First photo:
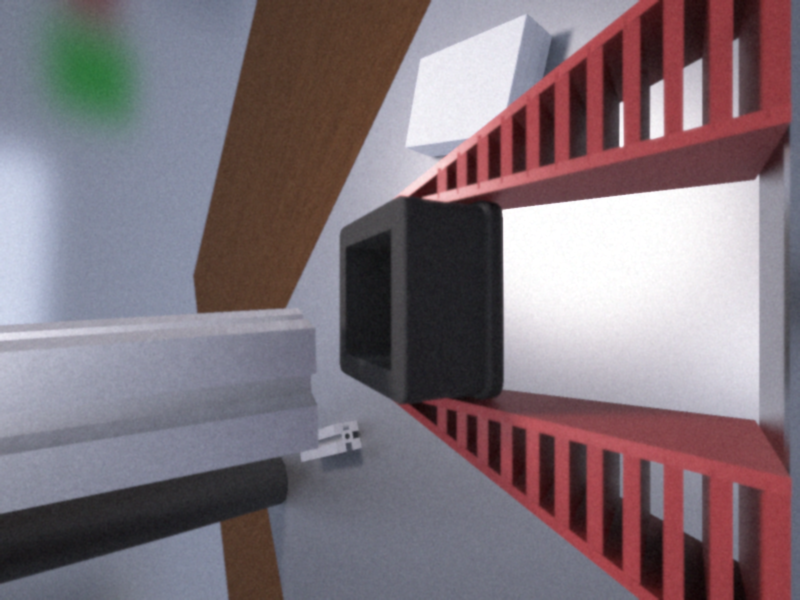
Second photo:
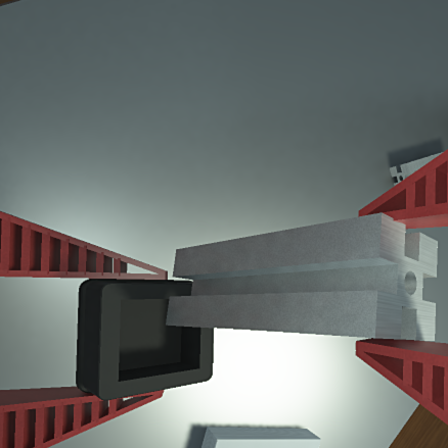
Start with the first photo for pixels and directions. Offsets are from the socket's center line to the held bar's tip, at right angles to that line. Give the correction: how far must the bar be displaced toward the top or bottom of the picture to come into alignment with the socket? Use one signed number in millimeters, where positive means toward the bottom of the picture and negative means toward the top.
-18.0 mm
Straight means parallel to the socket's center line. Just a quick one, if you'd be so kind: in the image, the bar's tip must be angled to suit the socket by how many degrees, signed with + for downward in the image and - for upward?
+3°
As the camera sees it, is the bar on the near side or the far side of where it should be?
the far side
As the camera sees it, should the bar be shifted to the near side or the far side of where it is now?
the near side
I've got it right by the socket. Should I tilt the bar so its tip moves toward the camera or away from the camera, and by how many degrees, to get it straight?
Tip away from the camera, 4°
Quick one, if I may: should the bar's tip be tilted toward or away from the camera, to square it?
Away
